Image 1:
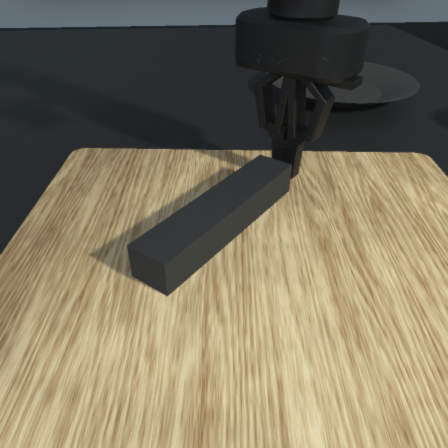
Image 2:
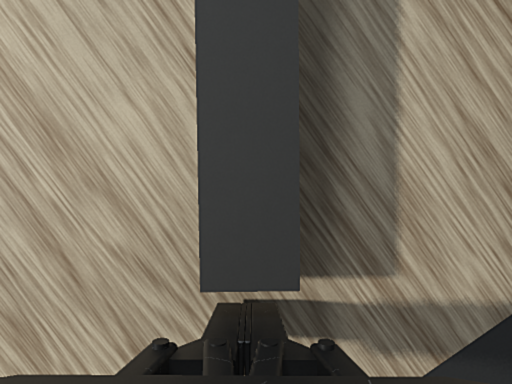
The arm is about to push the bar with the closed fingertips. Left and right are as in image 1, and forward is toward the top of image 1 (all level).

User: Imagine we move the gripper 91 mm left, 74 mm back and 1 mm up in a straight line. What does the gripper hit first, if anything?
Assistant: The bar
